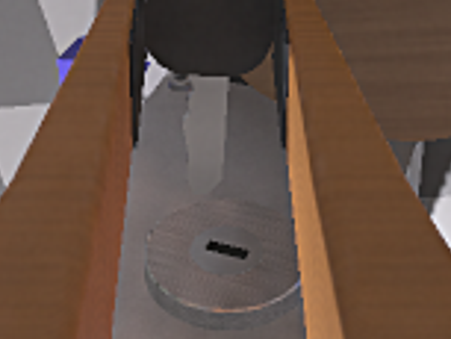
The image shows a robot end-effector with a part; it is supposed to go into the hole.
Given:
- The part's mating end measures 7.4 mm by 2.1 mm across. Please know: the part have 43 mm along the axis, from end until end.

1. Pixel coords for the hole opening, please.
(226,250)

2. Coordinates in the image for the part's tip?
(199,191)

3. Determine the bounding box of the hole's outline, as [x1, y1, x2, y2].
[204, 240, 249, 260]

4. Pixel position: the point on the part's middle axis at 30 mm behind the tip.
(208,28)

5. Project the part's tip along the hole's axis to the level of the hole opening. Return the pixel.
(200,265)

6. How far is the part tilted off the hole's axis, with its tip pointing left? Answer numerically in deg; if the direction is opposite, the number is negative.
3

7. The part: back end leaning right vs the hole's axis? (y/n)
yes

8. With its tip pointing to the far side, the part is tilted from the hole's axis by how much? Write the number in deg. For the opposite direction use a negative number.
-8

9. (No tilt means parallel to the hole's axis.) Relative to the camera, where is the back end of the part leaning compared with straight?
Away from the camera

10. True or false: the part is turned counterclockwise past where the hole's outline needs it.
True

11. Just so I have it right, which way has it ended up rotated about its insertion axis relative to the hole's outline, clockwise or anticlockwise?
Anticlockwise

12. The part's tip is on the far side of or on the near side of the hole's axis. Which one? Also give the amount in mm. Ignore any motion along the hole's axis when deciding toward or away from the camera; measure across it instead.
near side, 4.2 mm

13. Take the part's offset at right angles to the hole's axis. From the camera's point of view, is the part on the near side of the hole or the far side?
The near side.
